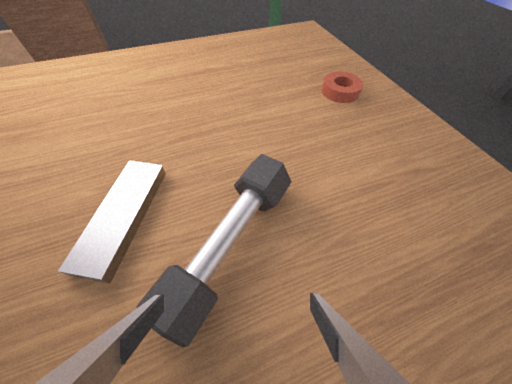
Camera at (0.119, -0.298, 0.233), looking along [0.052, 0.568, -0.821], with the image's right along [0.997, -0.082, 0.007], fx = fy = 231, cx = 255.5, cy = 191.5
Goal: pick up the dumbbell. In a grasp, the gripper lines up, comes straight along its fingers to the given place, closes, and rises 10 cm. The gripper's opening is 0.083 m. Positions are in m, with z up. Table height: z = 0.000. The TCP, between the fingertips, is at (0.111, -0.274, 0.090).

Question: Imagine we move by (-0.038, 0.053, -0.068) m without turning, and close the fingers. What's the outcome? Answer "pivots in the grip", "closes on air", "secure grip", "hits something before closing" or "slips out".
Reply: slips out

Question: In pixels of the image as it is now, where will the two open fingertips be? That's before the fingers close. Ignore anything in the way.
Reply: (153, 257) and (242, 257)
